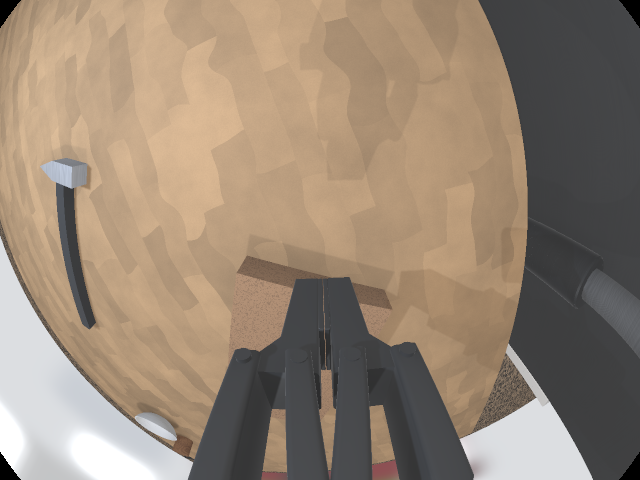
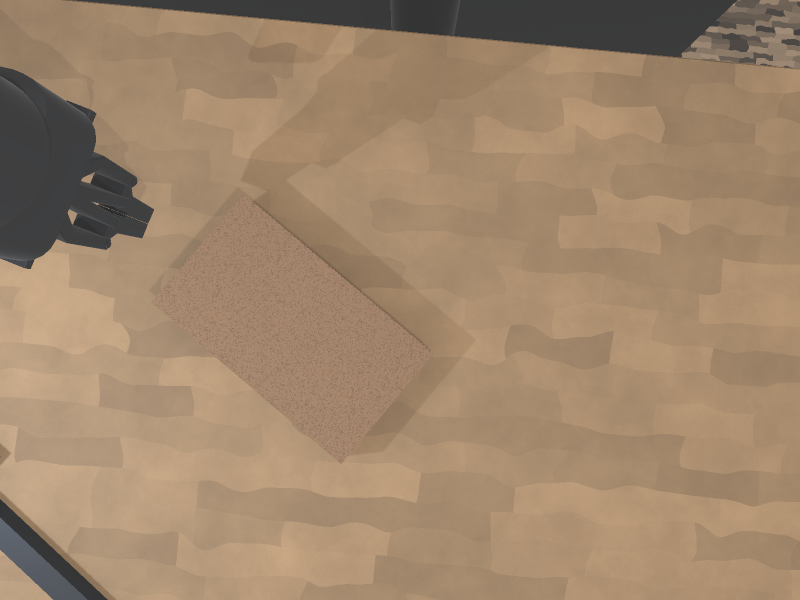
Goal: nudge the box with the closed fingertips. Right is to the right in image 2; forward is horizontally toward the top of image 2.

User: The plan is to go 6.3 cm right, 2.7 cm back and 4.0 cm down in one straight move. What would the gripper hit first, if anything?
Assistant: Nothing
